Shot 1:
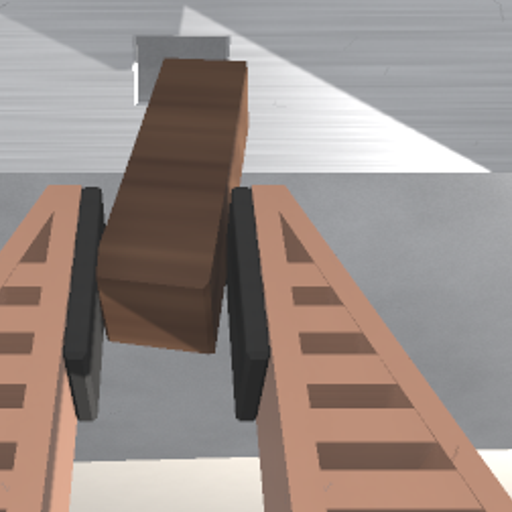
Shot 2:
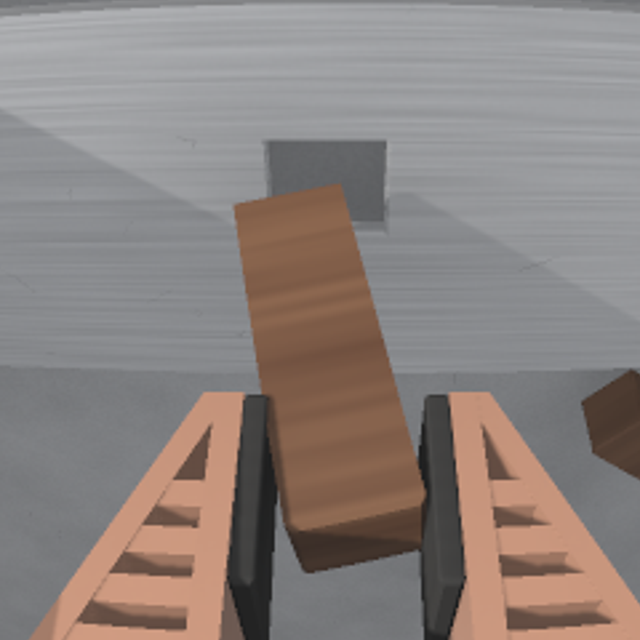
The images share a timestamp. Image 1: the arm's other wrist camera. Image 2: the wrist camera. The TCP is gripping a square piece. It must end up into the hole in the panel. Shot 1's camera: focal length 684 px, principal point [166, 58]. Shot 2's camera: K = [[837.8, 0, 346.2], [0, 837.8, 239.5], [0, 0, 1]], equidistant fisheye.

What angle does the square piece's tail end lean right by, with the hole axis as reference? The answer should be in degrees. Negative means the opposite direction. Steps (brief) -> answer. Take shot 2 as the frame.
Tip at [293, 226]
30 mm back along its center line: [338, 437]
If it were straight, that would be at [279, 424]
The difference has a component of 59.6 px right
At about 9.99 px/mm, that's 59.6 / 9.99 = 6.0 mm
Its tail end leans asin(6.0 / 30) = 12° that way, so its tip points left
So: 12
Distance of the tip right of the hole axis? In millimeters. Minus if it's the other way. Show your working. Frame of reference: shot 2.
Tip at [293, 226], hole at [328, 190]
Gap along the axis ≈ 5.7 mm
Pushed straight in, it lands at [295, 197]
Its miss has a component of 32.3 px left
Scale that way ≈ 7.78 px/mm
Offset = 32.3 / 7.78 = 4.2 mm
So: -4.2
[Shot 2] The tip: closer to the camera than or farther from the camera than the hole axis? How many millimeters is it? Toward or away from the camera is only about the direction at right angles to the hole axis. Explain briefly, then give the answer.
Shot 2: tip at [293, 226], hole at [328, 190]
Shot 1: tip at [207, 90], hole at [180, 72]
Let g be the gap along the axis, d the offset away from shot 2's camera, and s the offset to the right in shot 2
s ≈ -4.1 mm
In shot 2 it looks 4.6 mm out along the axis: 0.61 g + 0.79 d + 0.02 s = 4.6
In shot 1 it looks 3.0 mm out along the axis: 0.67 g - 0.74 d - 0.07 s = 3.0
Solving: g = 5.7 mm, d = 1.5 mm
So: farther, 1.5 mm
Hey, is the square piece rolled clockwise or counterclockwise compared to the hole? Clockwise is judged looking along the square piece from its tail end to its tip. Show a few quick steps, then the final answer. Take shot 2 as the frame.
Across its tip, its midline runs from [247, 236] to [339, 217]
Matched to the hole, that would run from [246, 233] to [339, 220]
So it's rolled about 6° counterclockwise
So: counterclockwise
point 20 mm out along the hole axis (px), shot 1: [182, 164]
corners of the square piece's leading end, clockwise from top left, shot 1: [169, 59], [243, 62], [245, 120], [175, 116]
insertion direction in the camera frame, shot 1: [0.00, -0.66, 0.75]
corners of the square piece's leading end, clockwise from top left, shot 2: [238, 203], [334, 184], [343, 248], [254, 266]
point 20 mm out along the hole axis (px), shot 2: [325, 302]
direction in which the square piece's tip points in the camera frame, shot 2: [-0.19, -0.72, 0.66]
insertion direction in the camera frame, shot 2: [0.00, -0.66, 0.75]
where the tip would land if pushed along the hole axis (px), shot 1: [206, 66]
